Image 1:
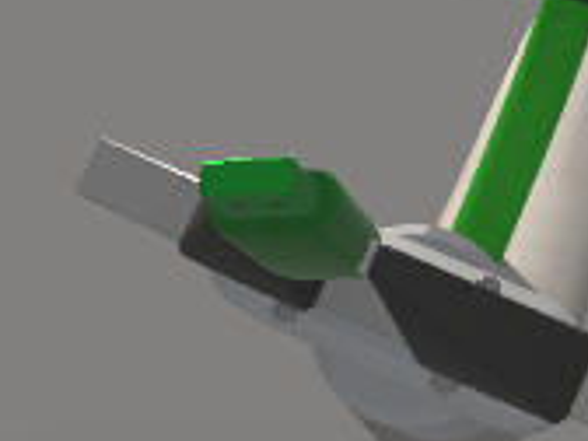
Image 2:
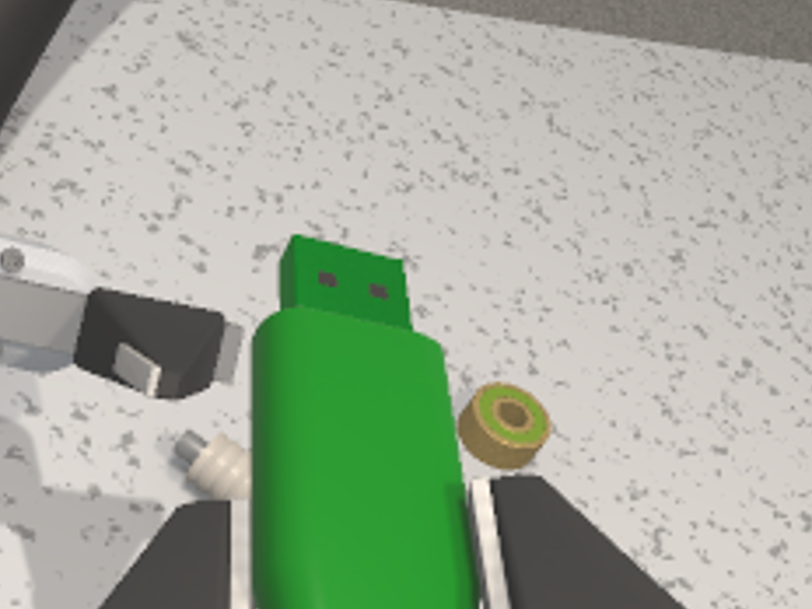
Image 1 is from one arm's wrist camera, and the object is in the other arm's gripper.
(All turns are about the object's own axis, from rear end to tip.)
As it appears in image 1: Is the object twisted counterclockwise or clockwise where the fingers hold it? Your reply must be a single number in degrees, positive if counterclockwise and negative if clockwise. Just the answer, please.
25
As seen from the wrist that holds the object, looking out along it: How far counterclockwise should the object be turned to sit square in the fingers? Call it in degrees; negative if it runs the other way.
25
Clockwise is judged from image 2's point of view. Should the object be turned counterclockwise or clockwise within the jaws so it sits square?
Counterclockwise
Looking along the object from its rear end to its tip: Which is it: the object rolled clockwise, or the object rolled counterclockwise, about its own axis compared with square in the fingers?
Clockwise
